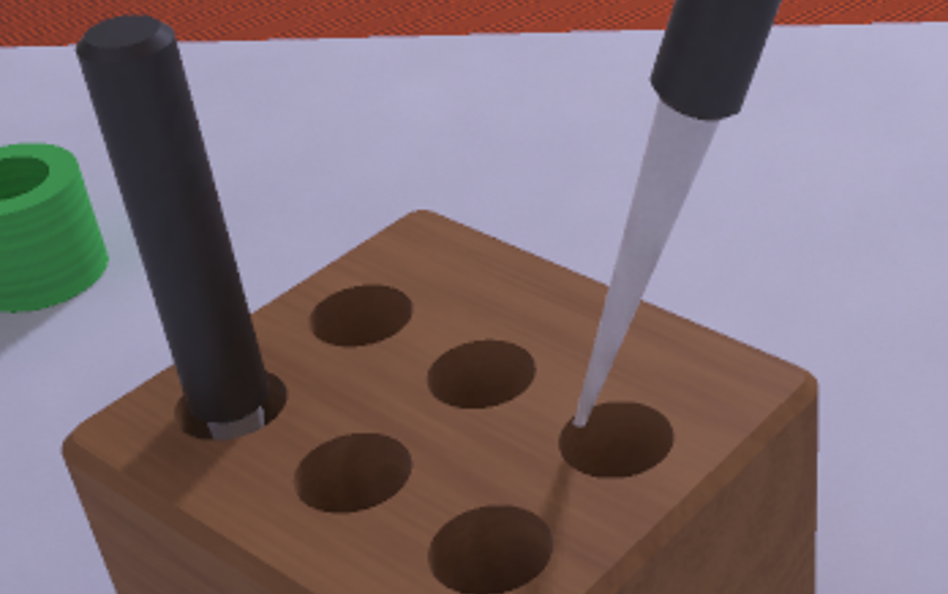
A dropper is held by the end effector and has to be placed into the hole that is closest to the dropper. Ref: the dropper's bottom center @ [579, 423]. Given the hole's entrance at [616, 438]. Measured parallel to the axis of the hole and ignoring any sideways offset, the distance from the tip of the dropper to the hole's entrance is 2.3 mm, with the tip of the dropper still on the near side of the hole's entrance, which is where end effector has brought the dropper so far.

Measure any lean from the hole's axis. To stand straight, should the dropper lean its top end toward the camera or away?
toward
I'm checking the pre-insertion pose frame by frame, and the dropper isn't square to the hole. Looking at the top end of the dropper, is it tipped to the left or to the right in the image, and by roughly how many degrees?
To the right, about 20°
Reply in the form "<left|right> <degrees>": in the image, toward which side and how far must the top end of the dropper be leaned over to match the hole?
left 20
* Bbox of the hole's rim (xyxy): [558, 401, 673, 478]
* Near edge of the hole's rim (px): [620, 478]
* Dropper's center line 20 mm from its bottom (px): [636, 261]
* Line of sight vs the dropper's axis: 54 degrees
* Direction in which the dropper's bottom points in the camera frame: [-0.31, 0.80, 0.51]
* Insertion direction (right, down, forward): [0.03, 0.80, 0.60]
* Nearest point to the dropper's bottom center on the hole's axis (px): [614, 421]
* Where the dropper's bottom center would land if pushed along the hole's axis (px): [581, 440]
